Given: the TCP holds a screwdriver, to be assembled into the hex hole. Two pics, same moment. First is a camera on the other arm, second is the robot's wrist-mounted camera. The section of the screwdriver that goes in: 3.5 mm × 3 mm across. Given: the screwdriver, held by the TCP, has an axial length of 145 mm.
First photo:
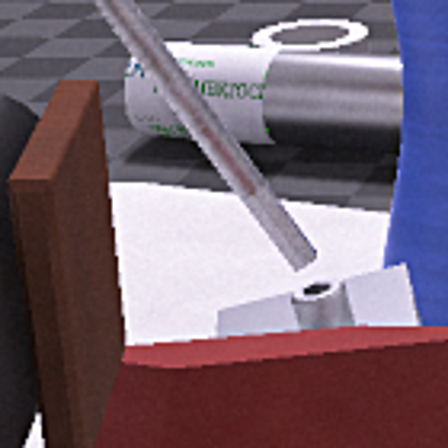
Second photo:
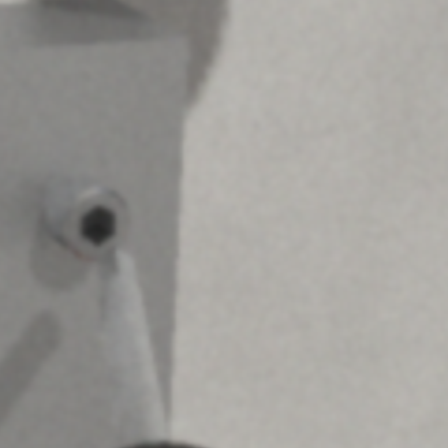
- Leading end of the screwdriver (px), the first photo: (306, 262)
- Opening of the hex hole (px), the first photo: (317, 288)
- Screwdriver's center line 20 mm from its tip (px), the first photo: (198, 116)
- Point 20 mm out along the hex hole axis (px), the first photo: (270, 122)
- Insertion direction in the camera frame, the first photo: [0.22, 0.89, 0.39]
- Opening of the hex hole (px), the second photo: (98, 225)
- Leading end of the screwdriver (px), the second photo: (114, 267)
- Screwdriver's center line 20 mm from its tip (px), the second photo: (124, 325)
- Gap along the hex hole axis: 4 mm
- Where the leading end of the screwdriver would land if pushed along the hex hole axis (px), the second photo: (95, 253)
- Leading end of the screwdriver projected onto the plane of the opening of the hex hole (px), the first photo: (316, 297)
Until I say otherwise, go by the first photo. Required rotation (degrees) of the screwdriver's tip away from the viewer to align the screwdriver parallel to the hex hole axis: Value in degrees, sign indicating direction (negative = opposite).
+6
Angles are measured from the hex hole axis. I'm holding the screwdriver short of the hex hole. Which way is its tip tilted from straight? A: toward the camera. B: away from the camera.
A
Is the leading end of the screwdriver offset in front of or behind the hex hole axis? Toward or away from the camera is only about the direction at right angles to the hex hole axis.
In front
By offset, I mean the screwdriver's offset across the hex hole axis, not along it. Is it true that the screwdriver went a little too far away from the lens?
No
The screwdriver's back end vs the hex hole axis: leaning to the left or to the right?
Left
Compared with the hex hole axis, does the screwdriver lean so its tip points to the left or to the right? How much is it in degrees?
20 deg right
